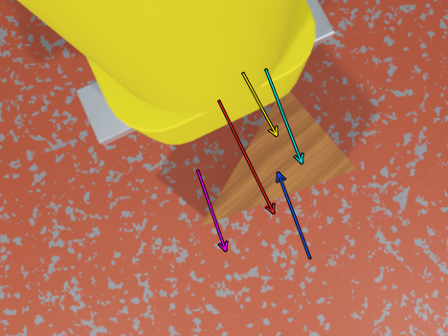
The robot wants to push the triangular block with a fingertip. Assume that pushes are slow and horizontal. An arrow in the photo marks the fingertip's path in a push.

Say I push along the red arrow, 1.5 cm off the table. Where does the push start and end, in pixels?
From (219, 100) to (273, 212)

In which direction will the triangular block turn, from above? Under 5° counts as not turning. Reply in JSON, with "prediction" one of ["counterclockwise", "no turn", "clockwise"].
{"prediction": "counterclockwise"}
